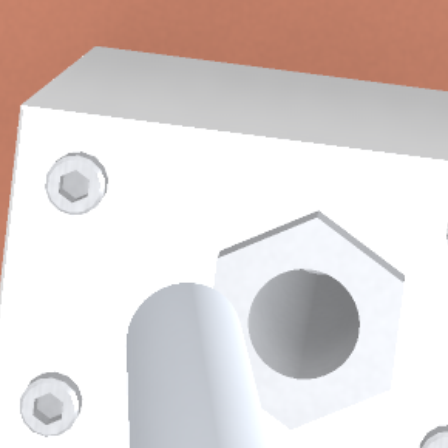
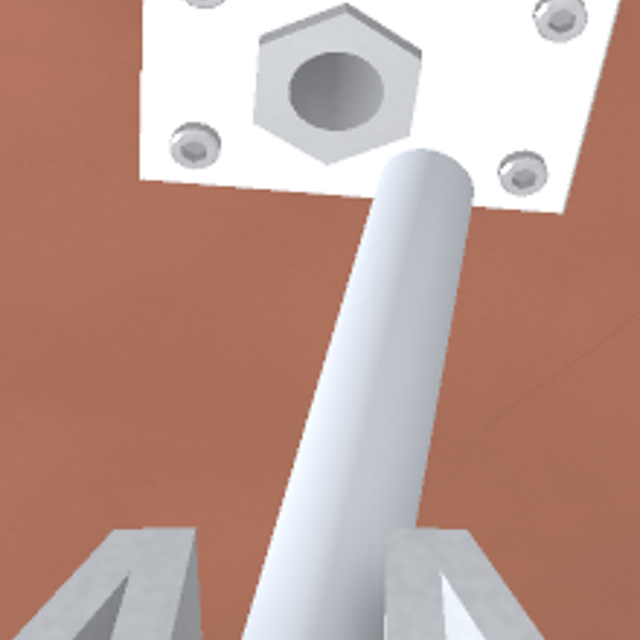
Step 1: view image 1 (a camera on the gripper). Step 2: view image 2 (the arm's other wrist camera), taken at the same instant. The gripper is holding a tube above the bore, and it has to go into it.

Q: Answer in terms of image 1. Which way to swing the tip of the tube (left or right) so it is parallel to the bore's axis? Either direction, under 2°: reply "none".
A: Right

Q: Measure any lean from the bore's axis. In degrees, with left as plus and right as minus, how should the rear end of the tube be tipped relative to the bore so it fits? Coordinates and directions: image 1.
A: +12°

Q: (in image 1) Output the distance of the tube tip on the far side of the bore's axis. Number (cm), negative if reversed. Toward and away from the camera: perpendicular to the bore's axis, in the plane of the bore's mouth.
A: 0.0

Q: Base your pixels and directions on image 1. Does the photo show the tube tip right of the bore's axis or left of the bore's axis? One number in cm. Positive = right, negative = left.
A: -0.8

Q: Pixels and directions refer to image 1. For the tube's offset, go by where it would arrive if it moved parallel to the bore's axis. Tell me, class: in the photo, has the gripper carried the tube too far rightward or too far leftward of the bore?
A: It has carried it too far leftward.
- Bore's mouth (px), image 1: [303, 324]
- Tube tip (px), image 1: [184, 338]
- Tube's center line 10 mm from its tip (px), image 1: [192, 397]
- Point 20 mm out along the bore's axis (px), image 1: [280, 439]
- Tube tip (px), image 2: [426, 187]
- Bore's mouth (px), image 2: [336, 92]
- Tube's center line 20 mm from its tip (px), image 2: [384, 363]
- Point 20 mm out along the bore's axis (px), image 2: [334, 237]
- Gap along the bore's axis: 1.1 cm
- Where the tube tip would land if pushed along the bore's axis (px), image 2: [419, 116]
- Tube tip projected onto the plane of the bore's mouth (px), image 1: [205, 287]

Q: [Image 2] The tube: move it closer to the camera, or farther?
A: Closer

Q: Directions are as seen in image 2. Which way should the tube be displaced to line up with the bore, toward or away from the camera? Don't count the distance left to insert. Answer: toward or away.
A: toward
